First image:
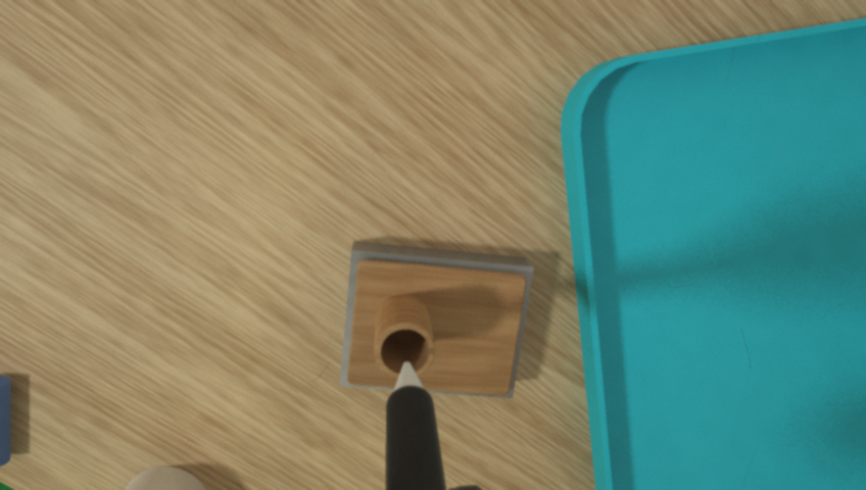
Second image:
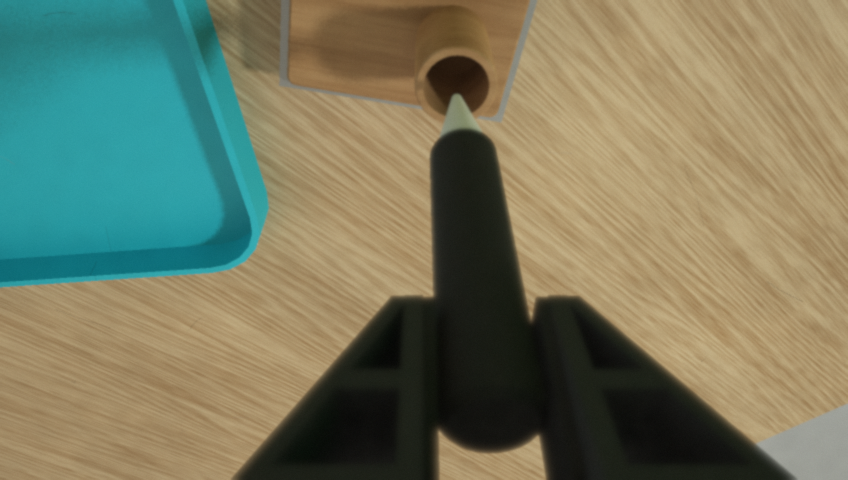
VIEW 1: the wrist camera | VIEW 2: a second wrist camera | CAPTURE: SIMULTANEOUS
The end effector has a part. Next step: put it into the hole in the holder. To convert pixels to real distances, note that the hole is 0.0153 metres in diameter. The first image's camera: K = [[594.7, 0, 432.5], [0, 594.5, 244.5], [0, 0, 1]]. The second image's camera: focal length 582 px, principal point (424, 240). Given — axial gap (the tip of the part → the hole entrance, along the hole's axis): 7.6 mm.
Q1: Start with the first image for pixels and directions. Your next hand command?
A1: It's lined up and straight, so guide it straight in.
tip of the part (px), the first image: (407, 364)
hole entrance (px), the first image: (405, 351)
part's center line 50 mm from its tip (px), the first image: (414, 464)
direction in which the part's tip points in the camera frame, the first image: [-0.07, -0.24, 0.97]
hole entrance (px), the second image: (456, 87)
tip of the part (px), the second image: (456, 98)
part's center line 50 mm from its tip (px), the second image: (472, 243)
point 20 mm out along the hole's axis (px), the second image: (460, 130)
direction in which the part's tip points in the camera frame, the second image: [-0.01, -0.63, 0.78]
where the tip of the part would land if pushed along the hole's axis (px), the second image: (455, 83)
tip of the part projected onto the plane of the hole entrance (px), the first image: (406, 354)
